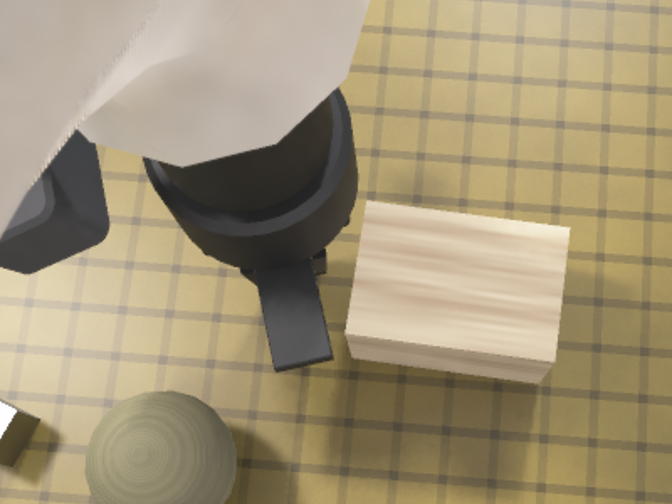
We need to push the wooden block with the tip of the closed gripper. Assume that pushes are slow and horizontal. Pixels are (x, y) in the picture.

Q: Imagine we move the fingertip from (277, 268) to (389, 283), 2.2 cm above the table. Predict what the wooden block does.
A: It slides along with almost no turn.
